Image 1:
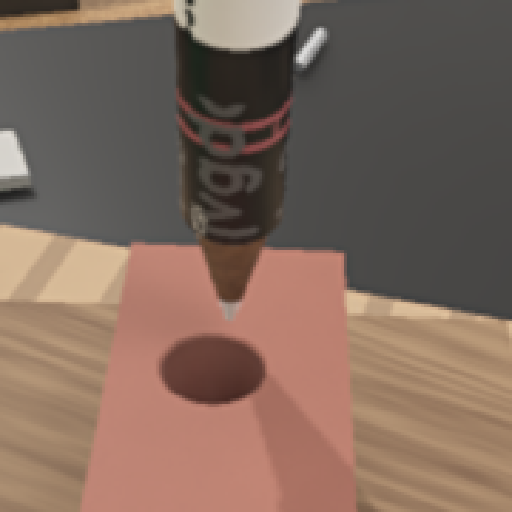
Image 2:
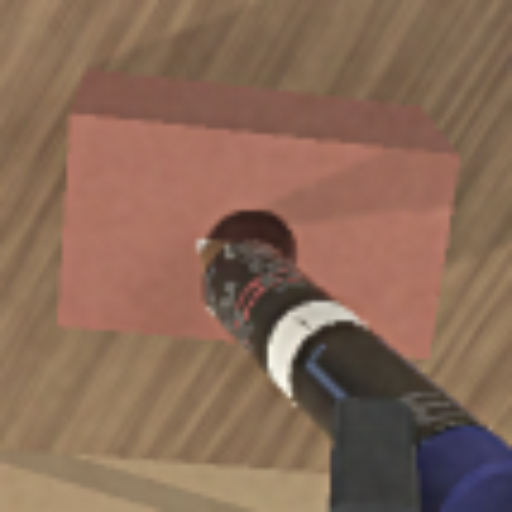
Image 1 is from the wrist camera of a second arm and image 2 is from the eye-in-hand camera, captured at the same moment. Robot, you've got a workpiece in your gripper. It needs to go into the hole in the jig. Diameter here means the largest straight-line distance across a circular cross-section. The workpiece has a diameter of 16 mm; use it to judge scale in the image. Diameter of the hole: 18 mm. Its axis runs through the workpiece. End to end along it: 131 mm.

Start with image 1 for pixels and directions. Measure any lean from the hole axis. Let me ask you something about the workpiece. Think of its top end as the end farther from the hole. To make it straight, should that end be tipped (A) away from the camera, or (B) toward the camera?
A
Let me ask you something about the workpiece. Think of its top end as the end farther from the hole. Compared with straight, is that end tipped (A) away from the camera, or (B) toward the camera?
B
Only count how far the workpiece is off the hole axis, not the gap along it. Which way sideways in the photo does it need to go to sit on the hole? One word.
left
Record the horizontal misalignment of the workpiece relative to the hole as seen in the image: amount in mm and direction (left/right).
3.0 mm right
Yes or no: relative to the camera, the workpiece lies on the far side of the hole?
Yes
